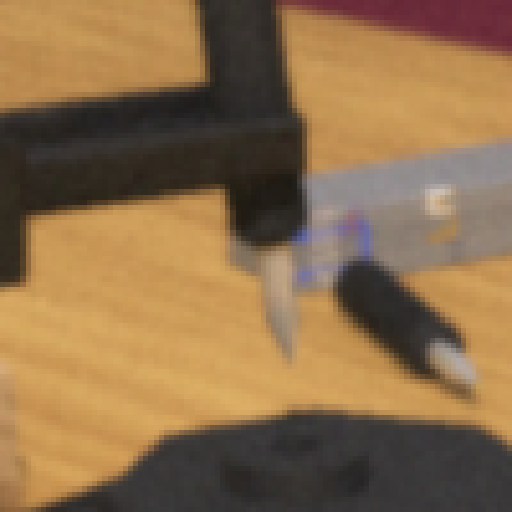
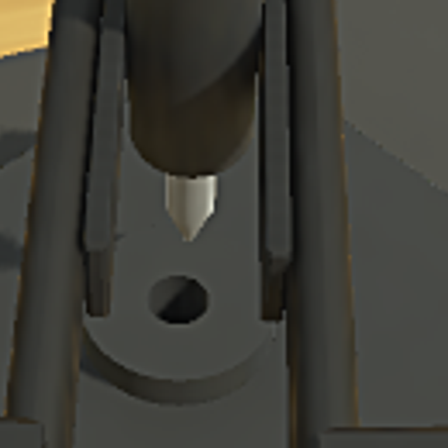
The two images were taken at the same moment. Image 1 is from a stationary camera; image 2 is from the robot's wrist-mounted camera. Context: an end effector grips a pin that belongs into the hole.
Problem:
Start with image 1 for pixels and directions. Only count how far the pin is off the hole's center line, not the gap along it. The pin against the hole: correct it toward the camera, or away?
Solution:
away
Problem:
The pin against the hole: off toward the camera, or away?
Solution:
toward the camera
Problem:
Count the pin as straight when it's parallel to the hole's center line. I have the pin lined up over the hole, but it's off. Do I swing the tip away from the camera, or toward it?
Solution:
Toward the camera.
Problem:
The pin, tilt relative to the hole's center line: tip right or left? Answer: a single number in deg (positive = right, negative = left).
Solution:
7
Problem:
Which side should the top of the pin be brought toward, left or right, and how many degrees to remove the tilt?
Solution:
Right, 7°
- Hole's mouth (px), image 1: (294, 445)
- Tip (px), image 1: (290, 364)
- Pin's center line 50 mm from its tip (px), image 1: (236, 2)
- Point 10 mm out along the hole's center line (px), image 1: (293, 372)
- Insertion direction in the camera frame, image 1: [0.04, 0.98, 0.19]
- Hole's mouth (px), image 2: (178, 299)
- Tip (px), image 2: (188, 238)
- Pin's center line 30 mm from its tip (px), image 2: (192, 56)
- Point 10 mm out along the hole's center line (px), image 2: (179, 241)
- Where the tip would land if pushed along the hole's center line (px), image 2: (186, 305)
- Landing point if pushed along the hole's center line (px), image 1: (292, 447)
